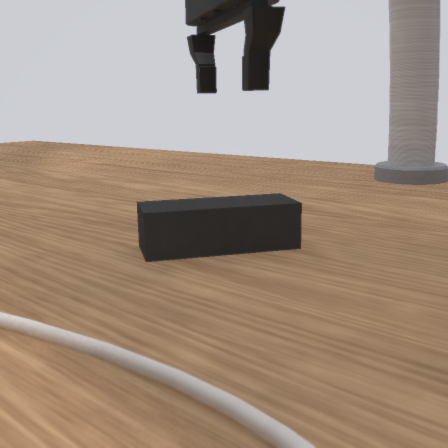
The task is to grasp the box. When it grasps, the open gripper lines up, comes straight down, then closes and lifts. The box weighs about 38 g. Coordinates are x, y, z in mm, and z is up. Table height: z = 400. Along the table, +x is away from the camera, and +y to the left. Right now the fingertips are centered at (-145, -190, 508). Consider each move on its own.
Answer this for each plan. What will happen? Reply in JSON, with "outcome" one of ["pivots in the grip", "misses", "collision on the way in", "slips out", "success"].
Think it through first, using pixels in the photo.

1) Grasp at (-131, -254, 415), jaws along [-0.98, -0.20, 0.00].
Open fingertips: (295, 209) and (341, 236)
Their height above the table: 15 mm
Way in: clear.
Between the pads: nothing. They close 11 mm to the side of it.
Answer: {"outcome": "misses"}

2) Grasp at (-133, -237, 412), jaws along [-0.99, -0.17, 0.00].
Open fingertips: (276, 213) and (315, 242)
Their height above the table: 12 mm
Way in: clear.
The fingers overlap it by 21 mm from their tips.
Width at the pads: 42 mm
Once gripped, the pads press on it head-on.
Weight: about 38 g
Center of mass: (218, 225), 54 mm horizontally from the middle of where it's gripped
The pads can hold that.
Answer: {"outcome": "success"}

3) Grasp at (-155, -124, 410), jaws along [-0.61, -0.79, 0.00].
Open fingertips: (90, 229) and (185, 248)
Their height above the table: 10 mm
Way in: clear.
The fingers overlap it by 23 mm from their tips.
They meet a corner or a slope.
That's too steep for friction to hold.
Answer: {"outcome": "slips out"}

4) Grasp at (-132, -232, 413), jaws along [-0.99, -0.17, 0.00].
Open fingertips: (269, 212) and (306, 240)
Their height above the table: 13 mm
Way in: clear.
The fingers overlap it by 20 mm from their tips.
Width at the pads: 42 mm
Once gripped, the pads press on it head-on.
Weight: about 38 g
Center of mass: (218, 225), 52 mm horizontally from the middle of where it's gripped
The pads can hold that.
Answer: {"outcome": "success"}

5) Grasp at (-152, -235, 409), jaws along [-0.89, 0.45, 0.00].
Open fingertips: (267, 254) and (314, 223)
Their height above the table: 9 mm
Way in: clear.
The fingers overlap it by 24 mm from their tips.
They meet a corner or a slope.
That's too steep for friction to hold.
Answer: {"outcome": "slips out"}

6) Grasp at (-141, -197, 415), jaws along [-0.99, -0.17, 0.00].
Open fingertips: (227, 212) and (253, 241)
Their height above the table: 15 mm
Way in: clear.
The fingers overlap it by 18 mm from their tips.
Width at the pads: 43 mm
Once gripped, the pads press on it about 5° from head-on.
Weight: about 38 g
Center of mass: (218, 225), 15 mm horizontally from the middle of where it's gripped
The pads can hold that.
Answer: {"outcome": "success"}

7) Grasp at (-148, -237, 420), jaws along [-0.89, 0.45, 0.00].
Open fingertips: (270, 234) and (316, 207)
Their height above the table: 20 mm
Way in: clear.
The fingers overlap it by 13 mm from their tips.
They meet a corner or a slope.
That's too steep for friction to hold.
Answer: {"outcome": "slips out"}

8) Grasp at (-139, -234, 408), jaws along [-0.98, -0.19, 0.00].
Open fingertips: (272, 220) and (312, 250)
Their height above the table: 8 mm
Way in: clear.
The fingers overlap it by 25 mm from their tips.
Width at the pads: 42 mm
Once gripped, the pads press on it head-on.
Weight: about 38 g
Center of mass: (218, 225), 52 mm horizontally from the middle of where it's gripped
The pads can hold that.
Answer: {"outcome": "success"}
